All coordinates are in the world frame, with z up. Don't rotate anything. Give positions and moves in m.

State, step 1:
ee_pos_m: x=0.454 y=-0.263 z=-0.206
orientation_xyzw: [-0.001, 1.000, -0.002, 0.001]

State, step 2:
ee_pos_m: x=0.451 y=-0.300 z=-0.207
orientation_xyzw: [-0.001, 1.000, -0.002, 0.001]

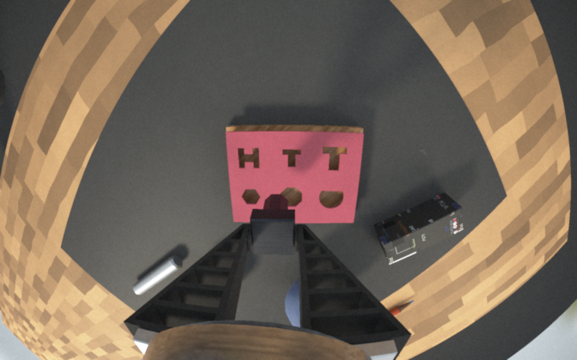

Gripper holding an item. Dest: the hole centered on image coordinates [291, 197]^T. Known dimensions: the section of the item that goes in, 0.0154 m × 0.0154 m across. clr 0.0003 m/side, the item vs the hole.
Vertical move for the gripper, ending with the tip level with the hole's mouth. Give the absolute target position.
x=0.451 y=-0.300 z=-0.227
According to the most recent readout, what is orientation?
[-0.001, 1.000, -0.002, 0.001]
